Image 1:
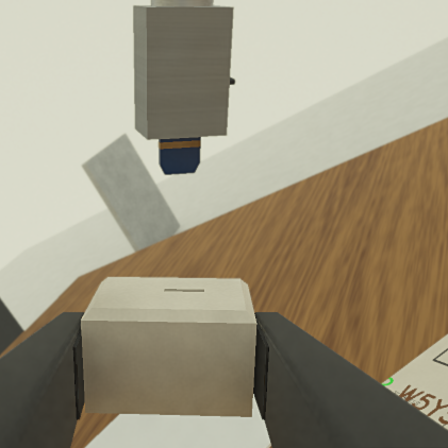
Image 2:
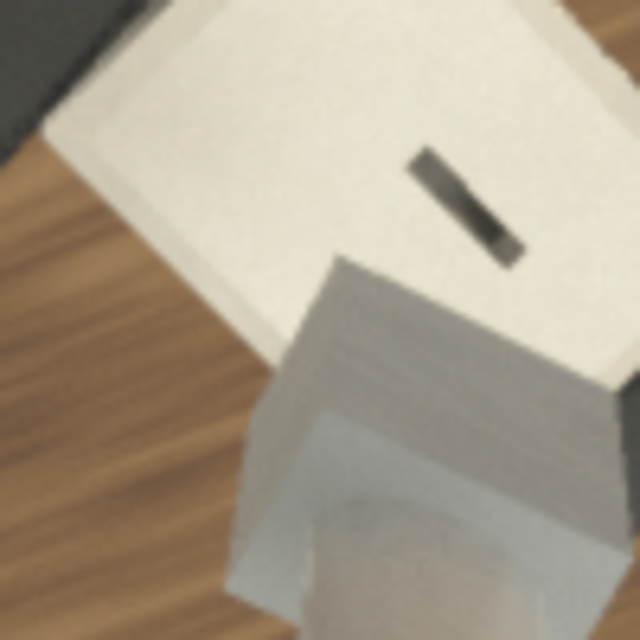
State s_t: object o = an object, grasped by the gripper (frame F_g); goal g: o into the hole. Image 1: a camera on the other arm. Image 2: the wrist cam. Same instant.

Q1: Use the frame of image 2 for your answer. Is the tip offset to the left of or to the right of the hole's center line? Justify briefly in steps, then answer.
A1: Tip at x=433, y=351, hole at x=466, y=208
Gap along the axis ≈ 24.1 mm
Pushed straight in, it lands at x=393, y=253
Its miss has a component of 72.5 px to the left
Scale that way ≈ 18.21 px/mm
Offset = 72.5 / 18.21 = 4.0 mm
Answer: left

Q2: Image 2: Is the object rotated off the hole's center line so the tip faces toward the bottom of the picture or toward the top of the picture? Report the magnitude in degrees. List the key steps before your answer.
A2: Tip at x=433, y=351
30 mm back along its center line: x=427, y=594
If it were straight, that would be at x=498, y=513
The difference has a component of 82.2 px toward the bottom of the picture
At about 23.36 px/mm, that's 82.2 / 23.36 = 3.5 mm
Its tail end leans asin(3.5 / 30) = 7° that way, so its tip points toward the top of the picture
Answer: up, 7 degrees

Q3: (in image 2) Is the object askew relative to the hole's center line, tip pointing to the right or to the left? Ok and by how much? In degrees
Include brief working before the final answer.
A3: Tip at x=433, y=351
30 mm back along its center line: x=427, y=594
If it were straight, that would be at x=498, y=513
The difference has a component of 69.0 px to the left
At about 24.17 px/mm, that's 69.0 / 24.17 = 2.9 mm
Its tail end leans asin(2.9 / 30) = 6° that way, so its tip points to the right
Answer: right, 6 degrees

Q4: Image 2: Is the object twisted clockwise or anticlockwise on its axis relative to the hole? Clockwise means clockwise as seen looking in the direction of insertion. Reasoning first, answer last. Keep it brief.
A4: Across its tip, its midline runs from x=380, y=325 to x=485, y=377
Matched to the hole, that would run from x=392, y=310 to x=473, y=391
So it's rolled about 19° anticlockwise
Answer: anticlockwise

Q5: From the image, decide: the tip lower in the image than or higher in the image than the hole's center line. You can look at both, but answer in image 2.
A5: lower

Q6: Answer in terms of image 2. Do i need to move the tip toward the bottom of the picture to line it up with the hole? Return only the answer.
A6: no
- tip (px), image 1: x=179, y=173
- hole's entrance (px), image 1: x=184, y=290
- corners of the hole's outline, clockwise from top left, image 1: x=164, y=288, x=204, y=289, x=204, y=292, x=163, y=291
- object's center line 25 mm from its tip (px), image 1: x=181, y=25
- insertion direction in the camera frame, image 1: [0.00, 0.94, 0.34]
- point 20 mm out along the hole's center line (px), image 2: x=505, y=283
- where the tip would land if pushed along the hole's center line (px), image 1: x=178, y=297
